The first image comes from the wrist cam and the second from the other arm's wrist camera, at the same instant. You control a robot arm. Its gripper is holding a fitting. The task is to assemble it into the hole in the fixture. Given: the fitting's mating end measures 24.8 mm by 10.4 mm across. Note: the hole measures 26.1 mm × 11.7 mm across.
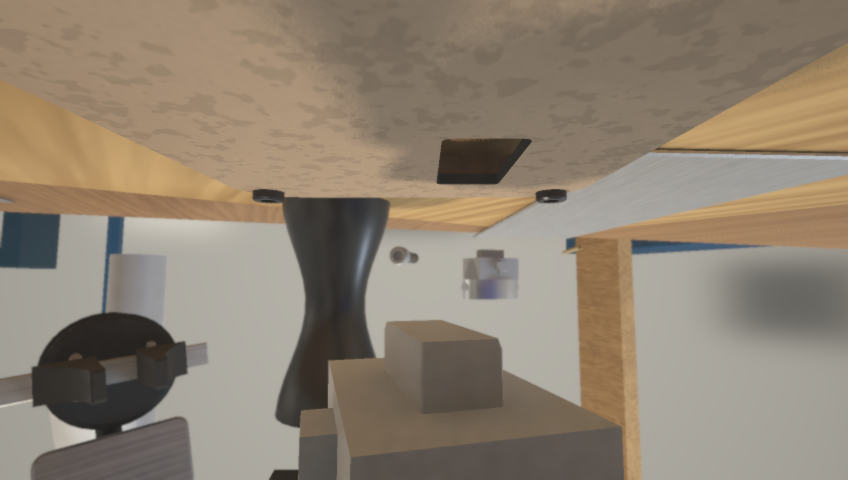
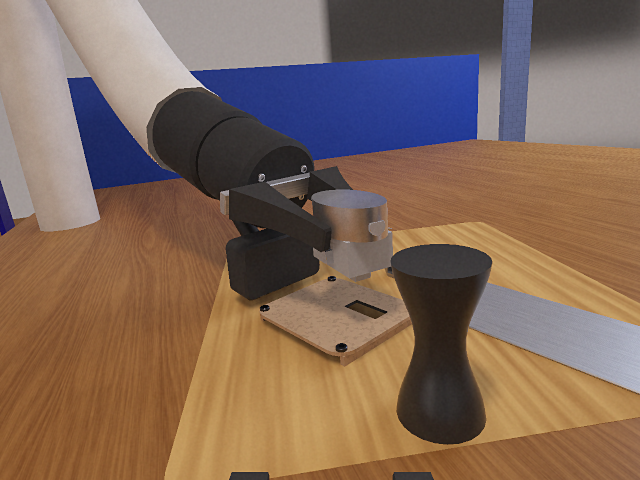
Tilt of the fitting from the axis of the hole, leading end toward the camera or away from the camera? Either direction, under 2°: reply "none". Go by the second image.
none
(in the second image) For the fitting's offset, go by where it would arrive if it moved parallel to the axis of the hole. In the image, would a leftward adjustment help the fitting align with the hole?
No
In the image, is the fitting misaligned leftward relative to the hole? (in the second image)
Yes
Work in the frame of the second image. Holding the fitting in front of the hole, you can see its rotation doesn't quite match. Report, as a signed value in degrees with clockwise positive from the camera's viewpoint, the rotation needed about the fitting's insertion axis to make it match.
-15 degrees
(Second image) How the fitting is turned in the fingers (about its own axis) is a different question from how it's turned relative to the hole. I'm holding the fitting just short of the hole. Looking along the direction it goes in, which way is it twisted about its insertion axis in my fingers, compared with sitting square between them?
Clockwise
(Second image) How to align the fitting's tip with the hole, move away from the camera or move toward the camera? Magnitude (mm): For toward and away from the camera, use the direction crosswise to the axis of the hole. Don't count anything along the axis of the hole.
3.0 mm away
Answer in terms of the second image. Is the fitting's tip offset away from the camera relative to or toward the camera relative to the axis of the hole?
toward
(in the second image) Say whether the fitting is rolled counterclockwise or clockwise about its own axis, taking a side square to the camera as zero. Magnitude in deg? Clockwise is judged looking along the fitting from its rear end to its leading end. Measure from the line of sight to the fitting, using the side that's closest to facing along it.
29° counterclockwise
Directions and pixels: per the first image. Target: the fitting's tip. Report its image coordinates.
[433, 328]
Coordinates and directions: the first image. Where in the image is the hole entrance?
[475, 166]
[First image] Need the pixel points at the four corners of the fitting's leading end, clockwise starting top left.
[386, 321], [441, 319], [499, 338], [422, 342]
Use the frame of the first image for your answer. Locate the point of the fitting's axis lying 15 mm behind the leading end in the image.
[433, 434]
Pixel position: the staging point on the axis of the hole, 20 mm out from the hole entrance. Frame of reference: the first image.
[476, 293]
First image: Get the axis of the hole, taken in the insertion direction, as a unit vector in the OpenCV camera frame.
[0.00, -1.00, 0.09]
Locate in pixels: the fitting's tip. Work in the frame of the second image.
[352, 273]
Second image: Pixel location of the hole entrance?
[365, 309]
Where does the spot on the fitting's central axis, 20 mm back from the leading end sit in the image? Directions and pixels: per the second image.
[350, 241]
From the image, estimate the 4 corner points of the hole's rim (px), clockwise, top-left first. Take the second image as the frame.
[343, 306], [356, 299], [388, 311], [375, 319]
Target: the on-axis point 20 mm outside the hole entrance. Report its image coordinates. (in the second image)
[363, 278]
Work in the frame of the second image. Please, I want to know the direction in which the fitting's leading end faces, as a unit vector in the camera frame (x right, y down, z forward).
[0.09, 0.95, 0.30]
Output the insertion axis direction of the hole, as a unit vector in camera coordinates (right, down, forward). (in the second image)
[0.09, 0.95, 0.30]
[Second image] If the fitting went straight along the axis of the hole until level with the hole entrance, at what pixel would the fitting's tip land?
[355, 311]
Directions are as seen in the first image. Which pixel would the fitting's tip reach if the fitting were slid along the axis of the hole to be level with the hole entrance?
[433, 161]
